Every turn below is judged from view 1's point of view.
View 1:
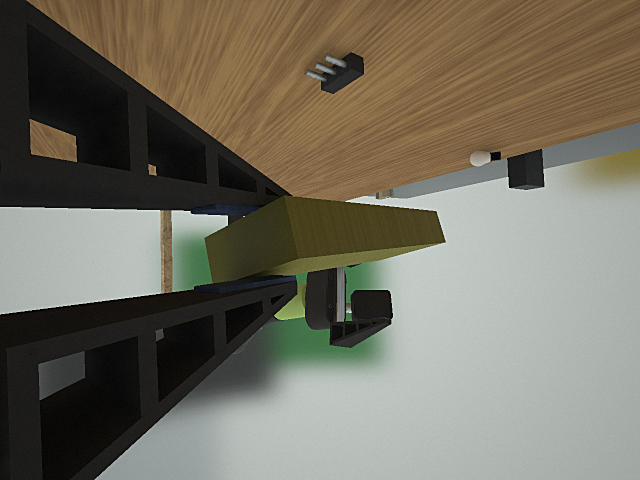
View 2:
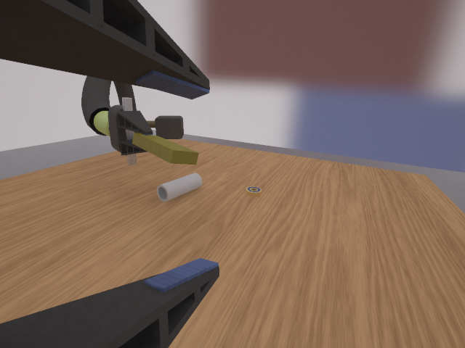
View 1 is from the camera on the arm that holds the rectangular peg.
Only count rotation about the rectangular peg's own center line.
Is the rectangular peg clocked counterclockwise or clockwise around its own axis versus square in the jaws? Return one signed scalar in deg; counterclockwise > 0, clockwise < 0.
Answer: 13
